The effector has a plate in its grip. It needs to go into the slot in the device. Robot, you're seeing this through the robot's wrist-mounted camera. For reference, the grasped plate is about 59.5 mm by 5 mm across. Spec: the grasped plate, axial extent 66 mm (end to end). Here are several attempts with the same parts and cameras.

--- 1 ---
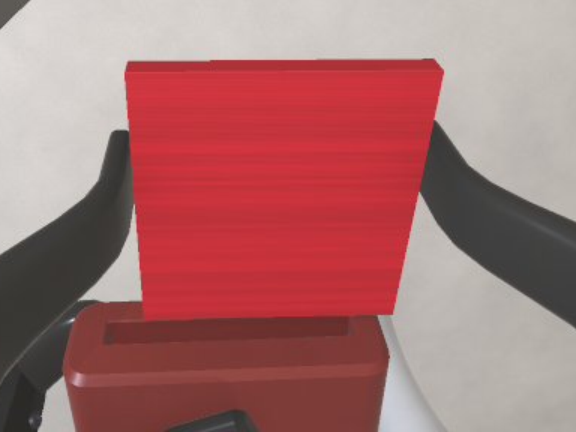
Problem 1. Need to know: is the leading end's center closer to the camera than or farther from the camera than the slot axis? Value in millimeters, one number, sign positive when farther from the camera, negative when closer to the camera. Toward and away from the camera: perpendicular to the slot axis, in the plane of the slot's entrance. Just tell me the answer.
1
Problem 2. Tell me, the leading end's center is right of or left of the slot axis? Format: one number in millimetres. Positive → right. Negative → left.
9
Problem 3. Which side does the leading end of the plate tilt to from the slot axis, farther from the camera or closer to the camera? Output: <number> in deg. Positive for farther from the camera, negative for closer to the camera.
1.4
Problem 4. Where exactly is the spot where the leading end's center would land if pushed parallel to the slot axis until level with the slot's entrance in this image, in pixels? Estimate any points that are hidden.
(267, 326)

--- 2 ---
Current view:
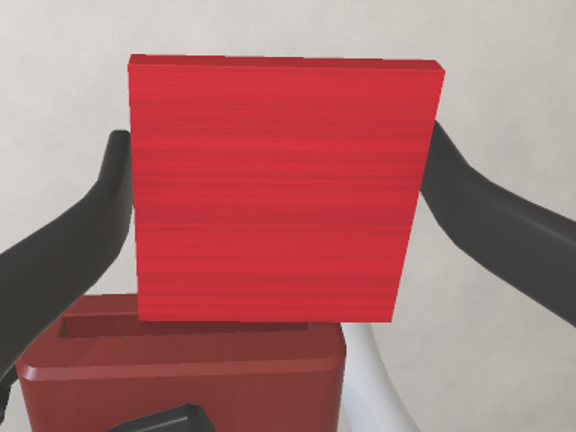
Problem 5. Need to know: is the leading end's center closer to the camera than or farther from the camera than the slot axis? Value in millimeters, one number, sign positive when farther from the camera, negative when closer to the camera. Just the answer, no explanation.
-1
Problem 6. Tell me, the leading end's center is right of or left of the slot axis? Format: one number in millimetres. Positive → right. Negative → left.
19
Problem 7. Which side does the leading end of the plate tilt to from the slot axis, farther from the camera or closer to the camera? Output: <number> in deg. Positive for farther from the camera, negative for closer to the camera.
-0.7
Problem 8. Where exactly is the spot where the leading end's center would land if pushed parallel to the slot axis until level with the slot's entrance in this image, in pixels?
(264, 324)
